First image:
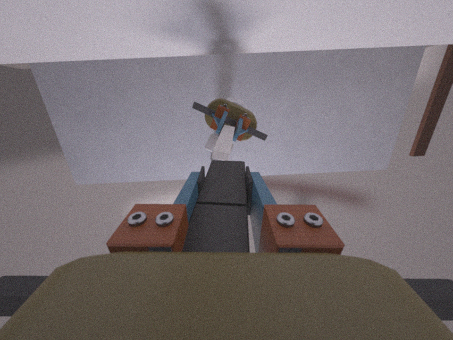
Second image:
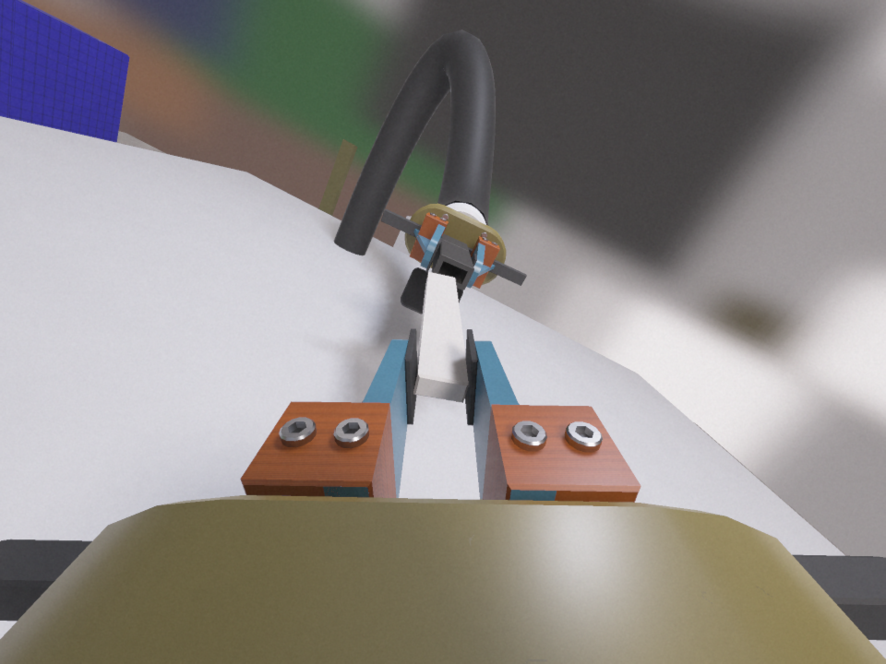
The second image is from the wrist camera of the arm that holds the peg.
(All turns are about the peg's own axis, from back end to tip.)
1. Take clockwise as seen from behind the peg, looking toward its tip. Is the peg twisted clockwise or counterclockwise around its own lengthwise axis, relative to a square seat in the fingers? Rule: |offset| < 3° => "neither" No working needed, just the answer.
Clockwise
